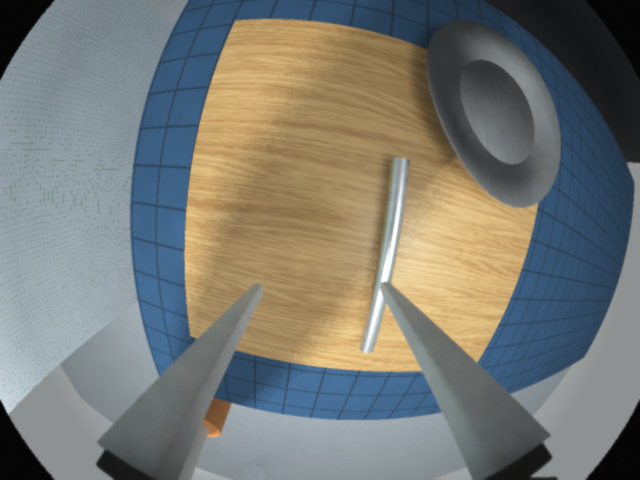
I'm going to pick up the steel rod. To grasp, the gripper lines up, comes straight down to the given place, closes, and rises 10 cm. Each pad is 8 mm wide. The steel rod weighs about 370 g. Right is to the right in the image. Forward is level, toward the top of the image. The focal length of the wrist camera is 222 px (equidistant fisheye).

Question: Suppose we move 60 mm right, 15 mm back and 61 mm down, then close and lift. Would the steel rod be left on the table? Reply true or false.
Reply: true

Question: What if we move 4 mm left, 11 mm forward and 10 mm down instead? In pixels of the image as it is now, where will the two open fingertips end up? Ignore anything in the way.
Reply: (258, 265) and (372, 263)

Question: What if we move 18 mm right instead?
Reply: (293, 289) and (408, 285)

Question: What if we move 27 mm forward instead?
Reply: (258, 244) and (384, 242)

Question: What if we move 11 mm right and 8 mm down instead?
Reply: (283, 283) and (393, 280)

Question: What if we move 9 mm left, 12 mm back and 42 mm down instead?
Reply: (265, 279) and (354, 278)

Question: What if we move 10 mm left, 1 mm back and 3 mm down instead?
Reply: (248, 286) and (363, 286)

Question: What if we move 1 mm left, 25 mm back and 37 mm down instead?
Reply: (274, 296) and (364, 295)

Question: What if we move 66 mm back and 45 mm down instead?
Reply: (282, 332) and (360, 331)
